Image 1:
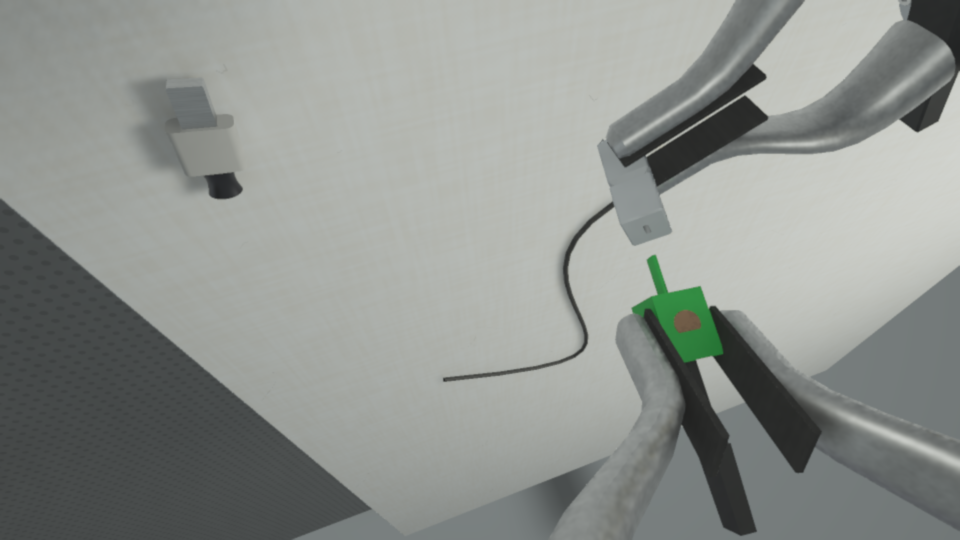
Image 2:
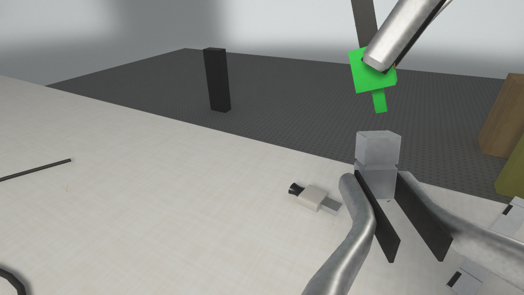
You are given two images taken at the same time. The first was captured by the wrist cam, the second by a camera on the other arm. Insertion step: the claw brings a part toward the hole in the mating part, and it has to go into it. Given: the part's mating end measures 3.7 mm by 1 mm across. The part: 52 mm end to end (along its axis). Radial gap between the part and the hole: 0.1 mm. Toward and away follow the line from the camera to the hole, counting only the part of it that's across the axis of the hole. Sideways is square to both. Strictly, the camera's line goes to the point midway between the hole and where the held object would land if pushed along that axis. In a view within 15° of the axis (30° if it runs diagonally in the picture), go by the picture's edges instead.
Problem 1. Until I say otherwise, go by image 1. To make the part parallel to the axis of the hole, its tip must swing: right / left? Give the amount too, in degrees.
right, 0.3°
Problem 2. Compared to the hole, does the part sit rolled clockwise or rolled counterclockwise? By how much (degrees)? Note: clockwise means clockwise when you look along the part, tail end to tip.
clockwise, 30.0°
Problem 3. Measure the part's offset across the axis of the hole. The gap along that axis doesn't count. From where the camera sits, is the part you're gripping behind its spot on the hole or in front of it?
In front
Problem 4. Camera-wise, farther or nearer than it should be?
Nearer
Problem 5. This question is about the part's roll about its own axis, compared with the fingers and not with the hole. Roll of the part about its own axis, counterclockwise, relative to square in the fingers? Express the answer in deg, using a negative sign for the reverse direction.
-2.0
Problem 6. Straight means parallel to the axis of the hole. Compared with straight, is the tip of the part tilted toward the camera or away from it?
The tip is tilted 14.8° toward the camera.
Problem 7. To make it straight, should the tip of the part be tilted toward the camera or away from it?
The tip should be tilted 14.8° away from the camera.
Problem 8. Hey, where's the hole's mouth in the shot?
(647,229)
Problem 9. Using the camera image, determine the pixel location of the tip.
(650,257)
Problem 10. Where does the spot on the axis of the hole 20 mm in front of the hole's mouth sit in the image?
(674,315)
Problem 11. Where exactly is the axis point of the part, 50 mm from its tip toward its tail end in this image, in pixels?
(736,519)
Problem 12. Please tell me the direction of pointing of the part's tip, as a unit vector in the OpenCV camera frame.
[-0.21, -0.94, 0.26]
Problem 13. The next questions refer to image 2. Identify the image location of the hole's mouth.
(378,133)
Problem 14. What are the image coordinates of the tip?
(381,112)
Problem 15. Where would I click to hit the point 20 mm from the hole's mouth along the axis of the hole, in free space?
(383,71)
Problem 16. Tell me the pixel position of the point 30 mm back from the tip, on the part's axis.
(364,17)
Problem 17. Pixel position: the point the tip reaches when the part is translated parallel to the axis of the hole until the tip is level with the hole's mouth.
(379,132)
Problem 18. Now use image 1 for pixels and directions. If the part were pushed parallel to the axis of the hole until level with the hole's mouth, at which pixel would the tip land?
(642,228)
